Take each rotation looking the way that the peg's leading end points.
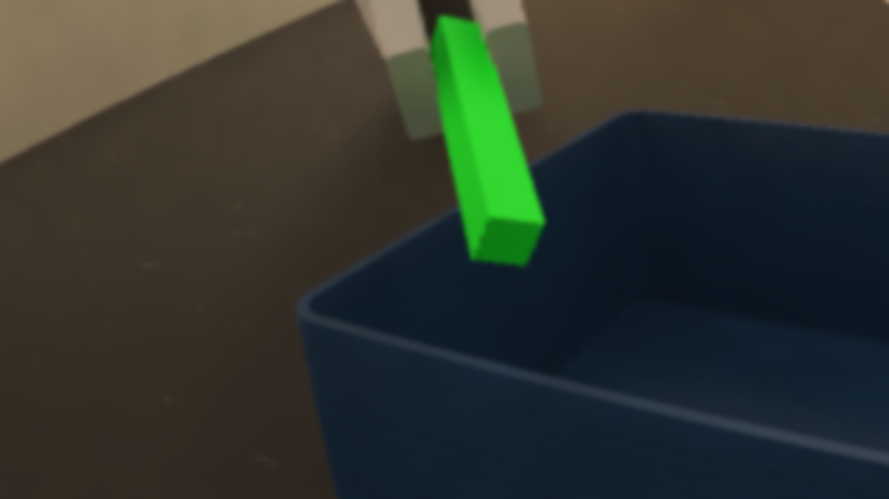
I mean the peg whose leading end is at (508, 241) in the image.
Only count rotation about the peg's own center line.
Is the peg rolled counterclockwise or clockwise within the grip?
counterclockwise
